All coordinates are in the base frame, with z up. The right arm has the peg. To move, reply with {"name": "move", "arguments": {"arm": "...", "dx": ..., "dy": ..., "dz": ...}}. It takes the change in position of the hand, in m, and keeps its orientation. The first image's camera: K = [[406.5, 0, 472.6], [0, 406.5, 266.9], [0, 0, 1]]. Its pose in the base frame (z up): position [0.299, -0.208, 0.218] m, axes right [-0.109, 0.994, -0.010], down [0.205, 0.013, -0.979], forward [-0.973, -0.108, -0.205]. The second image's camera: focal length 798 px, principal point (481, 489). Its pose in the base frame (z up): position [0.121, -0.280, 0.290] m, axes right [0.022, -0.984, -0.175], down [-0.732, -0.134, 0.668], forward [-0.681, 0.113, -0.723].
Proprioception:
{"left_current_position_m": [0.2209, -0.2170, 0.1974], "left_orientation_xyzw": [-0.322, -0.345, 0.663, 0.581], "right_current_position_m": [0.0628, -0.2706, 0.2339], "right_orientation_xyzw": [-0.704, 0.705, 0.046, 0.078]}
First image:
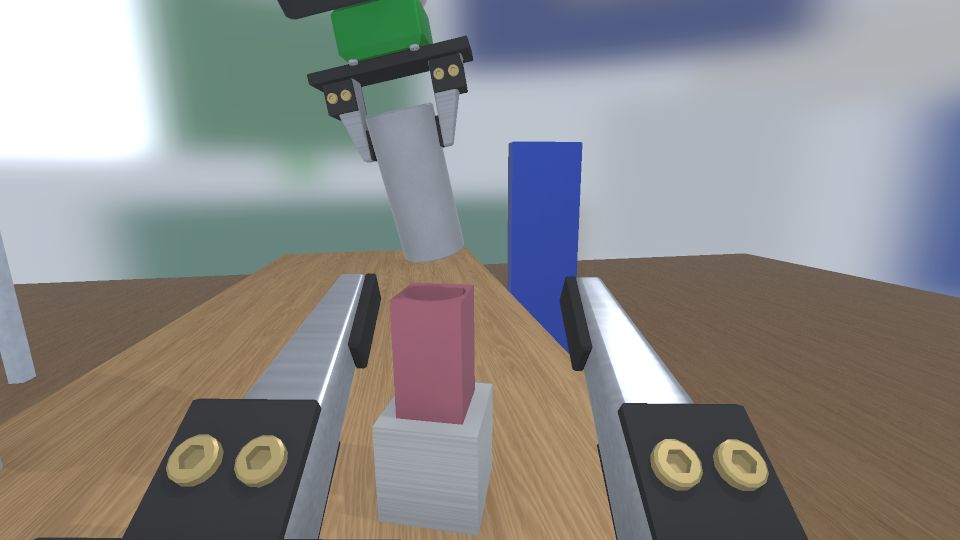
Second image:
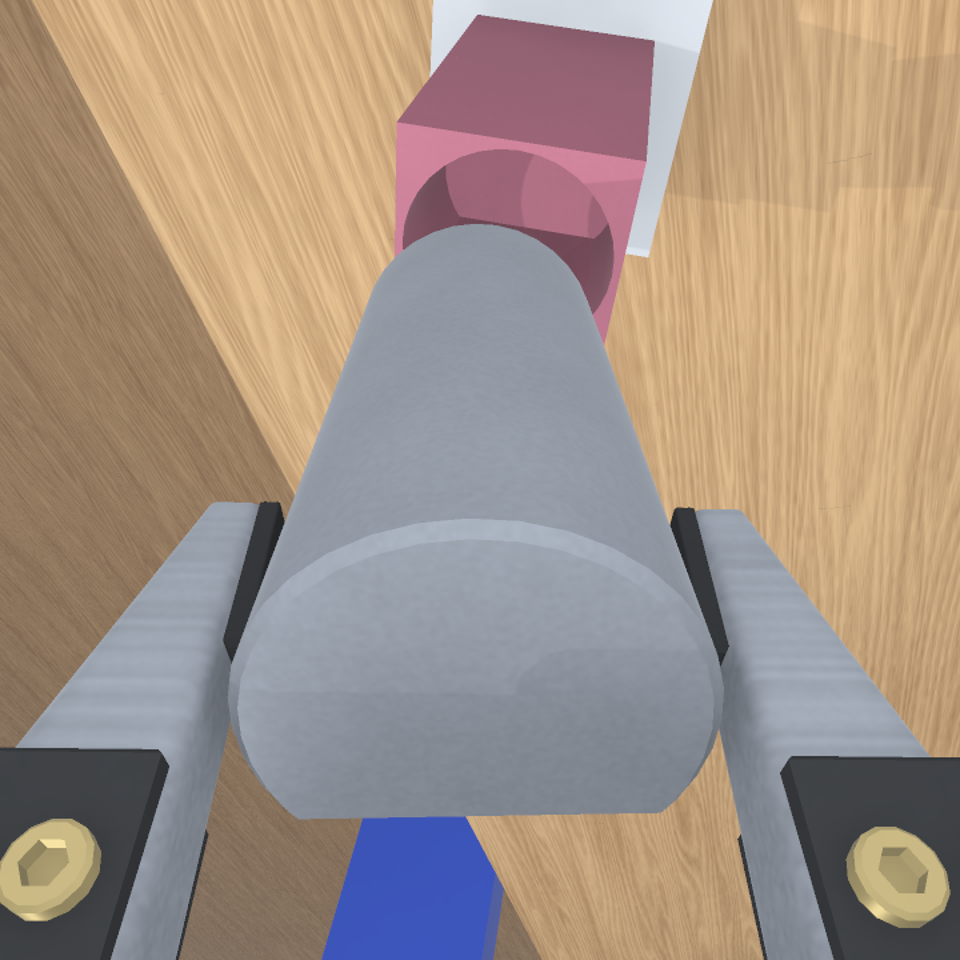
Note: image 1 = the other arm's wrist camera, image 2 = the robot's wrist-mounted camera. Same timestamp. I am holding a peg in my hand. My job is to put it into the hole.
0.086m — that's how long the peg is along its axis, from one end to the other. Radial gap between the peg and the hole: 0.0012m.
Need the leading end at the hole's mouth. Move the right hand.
{"name": "move", "arguments": {"arm": "right", "dx": 0.0017, "dy": -0.0007, "dz": -0.0266}}
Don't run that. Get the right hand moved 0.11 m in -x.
{"name": "move", "arguments": {"arm": "right", "dx": -0.1100, "dy": 0.0000, "dz": 0.0000}}
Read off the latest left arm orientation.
[-0.322, -0.345, 0.663, 0.581]
